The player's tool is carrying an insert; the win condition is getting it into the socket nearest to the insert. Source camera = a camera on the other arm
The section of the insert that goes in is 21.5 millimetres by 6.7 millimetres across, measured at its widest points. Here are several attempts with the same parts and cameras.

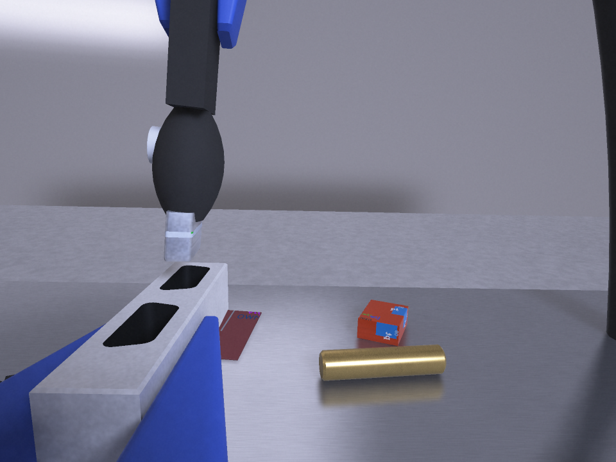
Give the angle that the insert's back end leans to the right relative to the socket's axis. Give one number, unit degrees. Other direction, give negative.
+5
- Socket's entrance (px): (187, 276)
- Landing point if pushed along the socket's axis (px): (185, 279)

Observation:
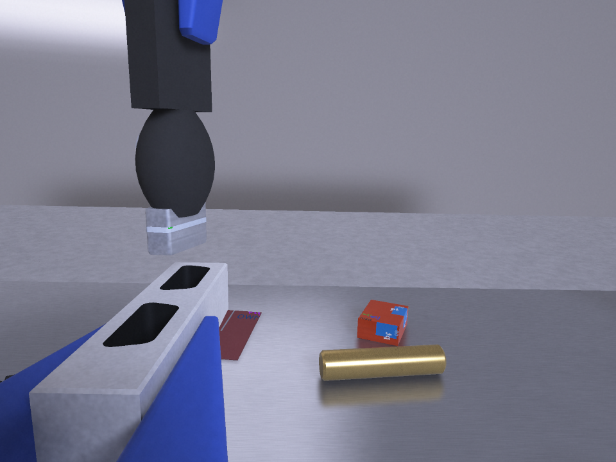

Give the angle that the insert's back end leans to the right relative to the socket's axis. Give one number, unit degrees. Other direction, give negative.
0
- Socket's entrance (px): (187, 276)
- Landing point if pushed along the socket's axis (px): (182, 272)

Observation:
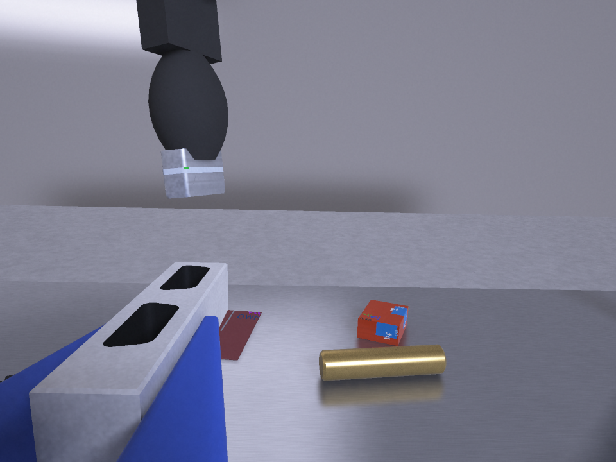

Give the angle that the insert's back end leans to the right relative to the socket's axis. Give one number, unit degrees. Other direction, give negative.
-4
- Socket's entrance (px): (187, 276)
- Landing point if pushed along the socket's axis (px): (201, 272)

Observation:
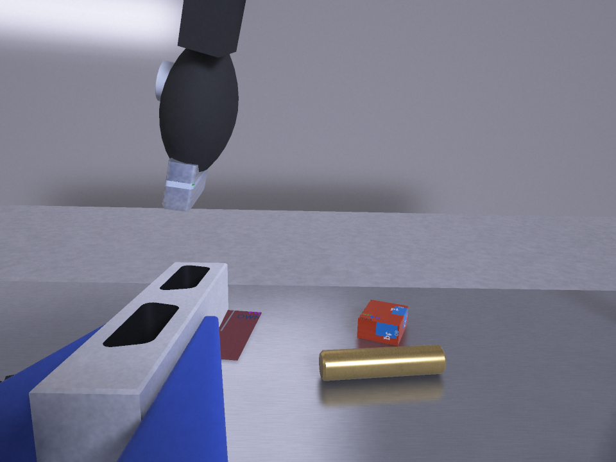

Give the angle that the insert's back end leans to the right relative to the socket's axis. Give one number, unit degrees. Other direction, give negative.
+10
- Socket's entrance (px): (187, 276)
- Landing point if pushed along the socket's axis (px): (188, 279)

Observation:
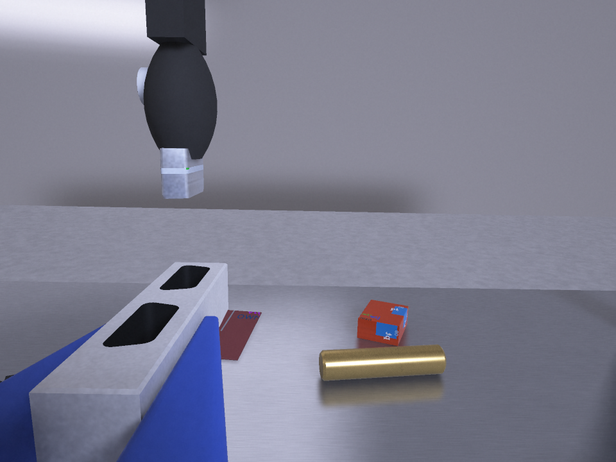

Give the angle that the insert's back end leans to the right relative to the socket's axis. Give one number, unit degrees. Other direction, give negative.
0
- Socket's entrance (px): (187, 276)
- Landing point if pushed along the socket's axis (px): (188, 275)

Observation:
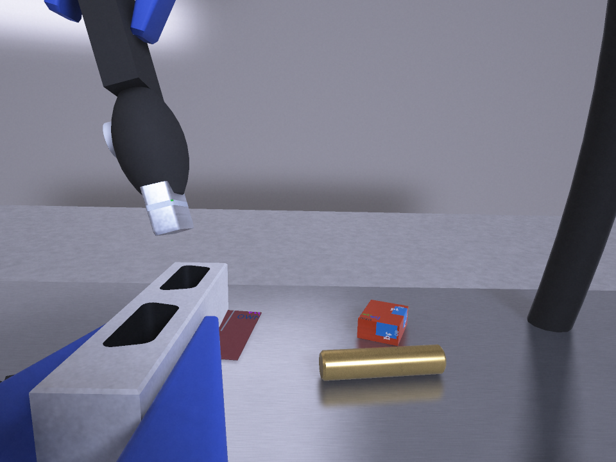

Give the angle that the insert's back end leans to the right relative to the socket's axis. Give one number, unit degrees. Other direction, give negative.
-13
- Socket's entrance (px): (187, 276)
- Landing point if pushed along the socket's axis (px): (178, 279)

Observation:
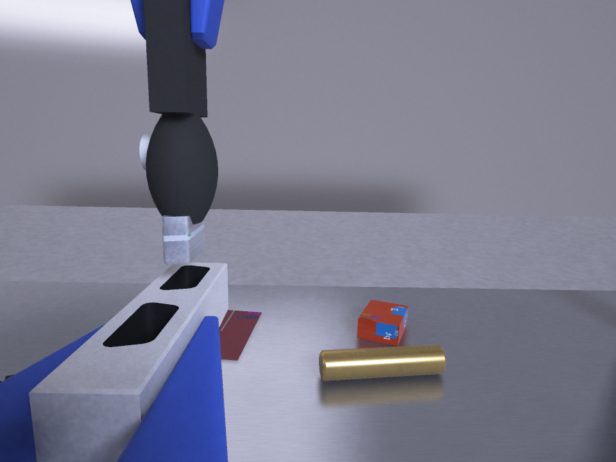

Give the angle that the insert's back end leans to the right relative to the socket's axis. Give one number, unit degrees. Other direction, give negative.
0
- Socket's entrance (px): (187, 276)
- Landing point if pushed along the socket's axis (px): (187, 276)

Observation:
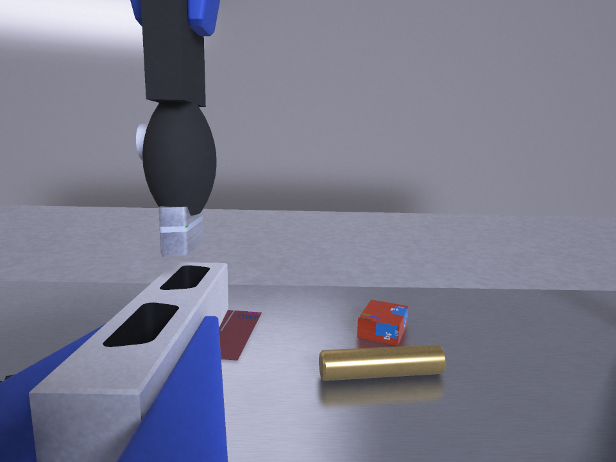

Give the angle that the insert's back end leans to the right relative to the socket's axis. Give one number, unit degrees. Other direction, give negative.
0
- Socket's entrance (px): (187, 276)
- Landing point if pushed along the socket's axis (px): (185, 278)
